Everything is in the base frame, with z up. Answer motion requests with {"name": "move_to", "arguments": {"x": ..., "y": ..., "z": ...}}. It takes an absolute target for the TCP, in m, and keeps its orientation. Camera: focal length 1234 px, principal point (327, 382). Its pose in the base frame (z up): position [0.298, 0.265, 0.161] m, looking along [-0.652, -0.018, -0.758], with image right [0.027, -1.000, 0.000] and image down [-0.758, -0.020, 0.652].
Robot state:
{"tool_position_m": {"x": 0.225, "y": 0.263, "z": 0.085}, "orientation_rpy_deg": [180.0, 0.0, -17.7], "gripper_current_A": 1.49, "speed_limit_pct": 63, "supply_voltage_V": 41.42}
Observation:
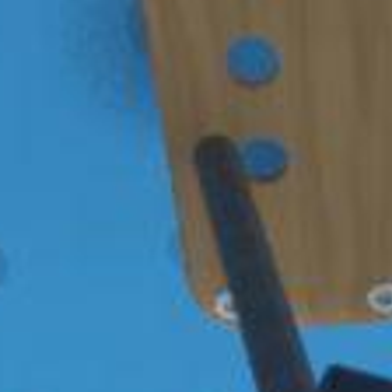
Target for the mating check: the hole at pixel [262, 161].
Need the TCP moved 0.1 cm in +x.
{"name": "move_to", "arguments": {"x": 0.226, "y": 0.263, "z": 0.085}}
